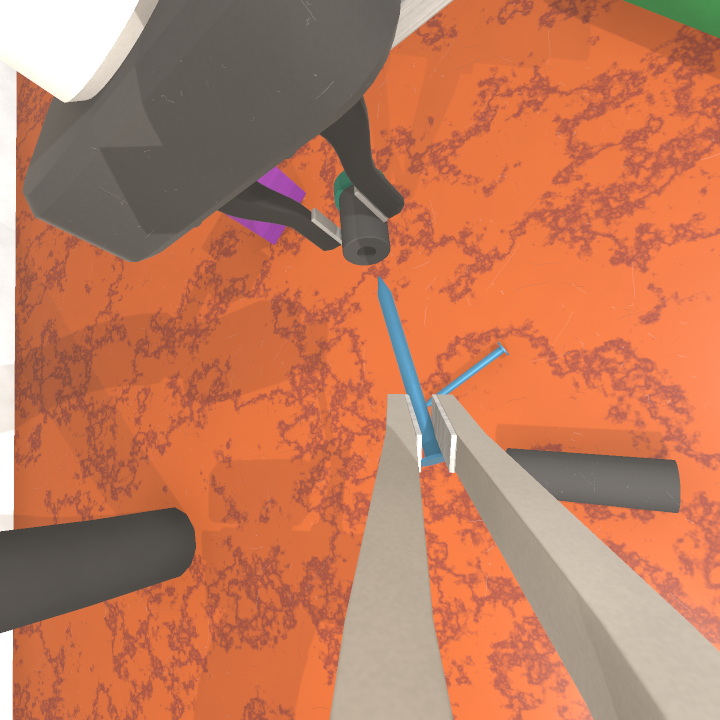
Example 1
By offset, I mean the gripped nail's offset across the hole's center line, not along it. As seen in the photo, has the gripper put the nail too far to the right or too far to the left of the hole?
It has put it too far to the right.
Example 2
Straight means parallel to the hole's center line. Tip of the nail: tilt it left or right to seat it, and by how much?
Right by 9°
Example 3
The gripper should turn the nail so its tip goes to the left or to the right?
So the tip goes to the right.
